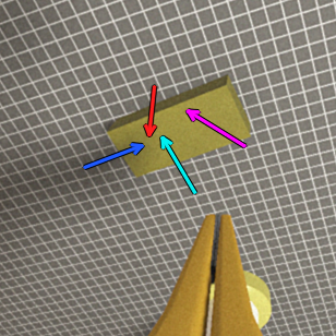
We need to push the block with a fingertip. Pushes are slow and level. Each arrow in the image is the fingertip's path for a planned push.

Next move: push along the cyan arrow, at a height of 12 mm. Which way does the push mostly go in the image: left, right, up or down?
up

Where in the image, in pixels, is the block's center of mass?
(180, 127)

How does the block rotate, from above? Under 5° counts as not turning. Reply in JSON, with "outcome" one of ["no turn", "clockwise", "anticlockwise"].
{"outcome": "clockwise"}
